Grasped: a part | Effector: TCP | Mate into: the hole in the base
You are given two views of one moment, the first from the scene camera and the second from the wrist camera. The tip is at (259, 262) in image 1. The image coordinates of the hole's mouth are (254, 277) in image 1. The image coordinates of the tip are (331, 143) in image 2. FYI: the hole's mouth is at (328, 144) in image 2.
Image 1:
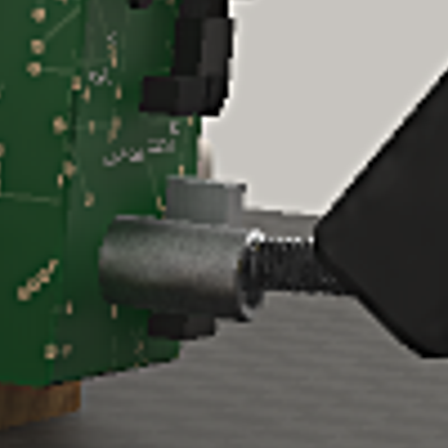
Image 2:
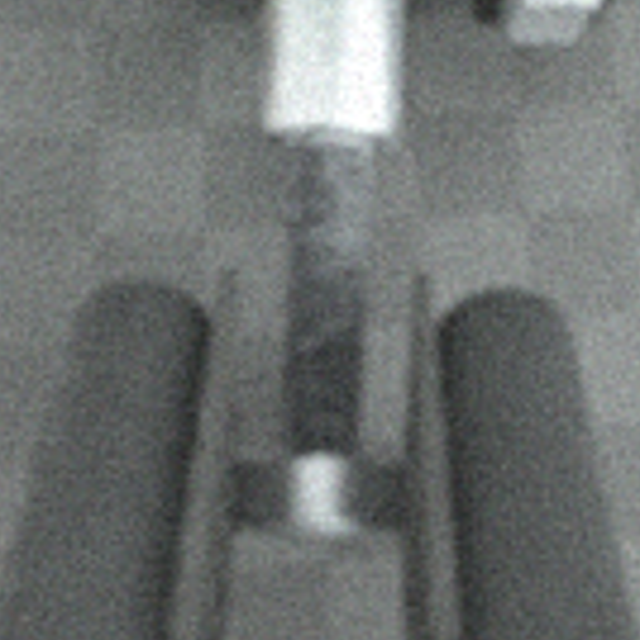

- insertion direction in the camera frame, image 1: [-0.94, -0.09, 0.32]
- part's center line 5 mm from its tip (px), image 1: (303, 266)
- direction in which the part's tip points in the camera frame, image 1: [-0.95, -0.04, 0.32]

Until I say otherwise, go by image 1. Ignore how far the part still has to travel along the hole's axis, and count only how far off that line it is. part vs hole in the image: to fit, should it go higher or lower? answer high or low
low
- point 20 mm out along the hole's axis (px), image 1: (434, 300)
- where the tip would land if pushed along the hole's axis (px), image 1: (256, 262)
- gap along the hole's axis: 0.3 mm
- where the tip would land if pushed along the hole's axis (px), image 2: (331, 139)
